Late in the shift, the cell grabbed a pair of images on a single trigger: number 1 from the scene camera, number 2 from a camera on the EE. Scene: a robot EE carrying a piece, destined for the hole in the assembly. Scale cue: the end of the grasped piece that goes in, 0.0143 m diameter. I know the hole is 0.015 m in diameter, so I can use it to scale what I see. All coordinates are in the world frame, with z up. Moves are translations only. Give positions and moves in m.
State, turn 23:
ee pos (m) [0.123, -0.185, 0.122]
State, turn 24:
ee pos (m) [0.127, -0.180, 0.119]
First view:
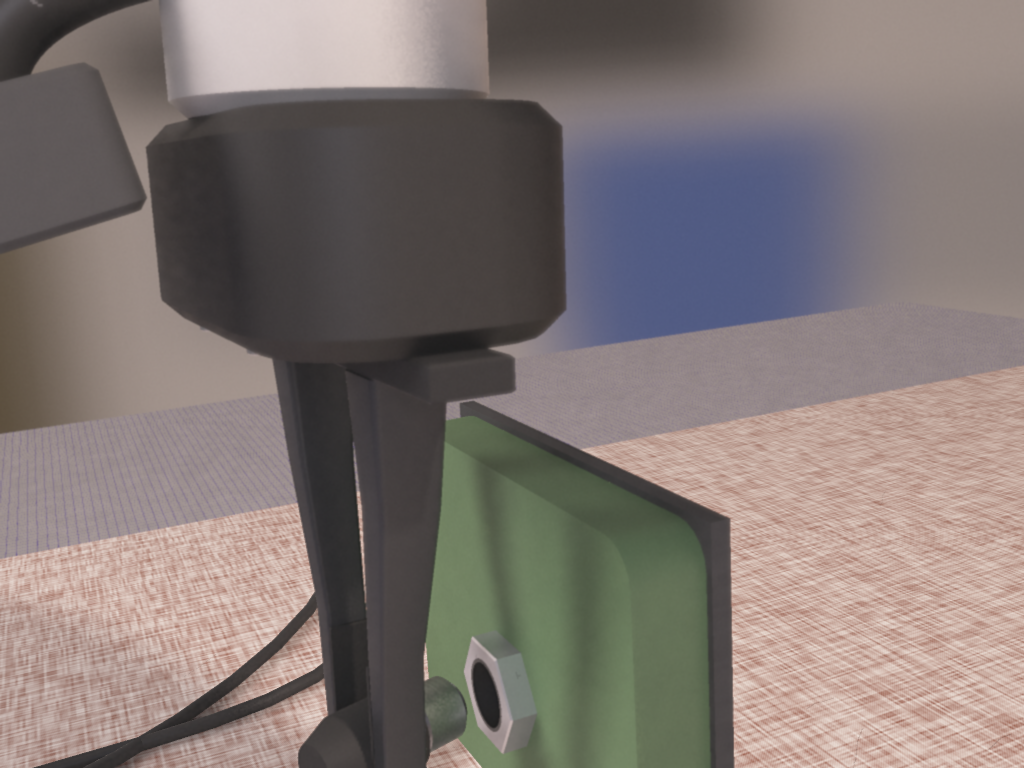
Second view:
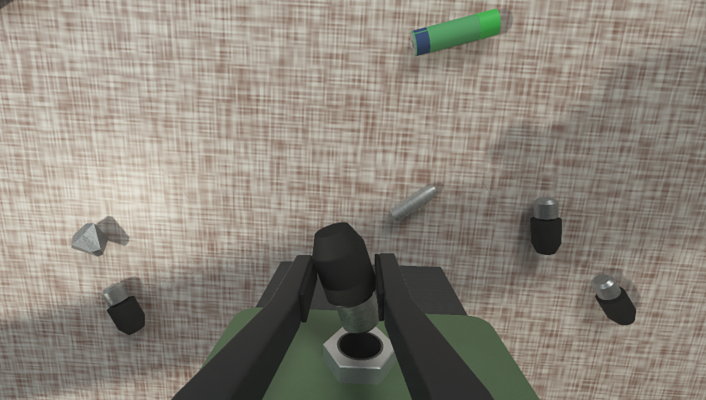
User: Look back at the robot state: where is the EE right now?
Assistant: [0.127, -0.180, 0.119]

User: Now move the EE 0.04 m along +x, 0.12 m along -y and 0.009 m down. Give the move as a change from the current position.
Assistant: [0.040, -0.120, -0.009]
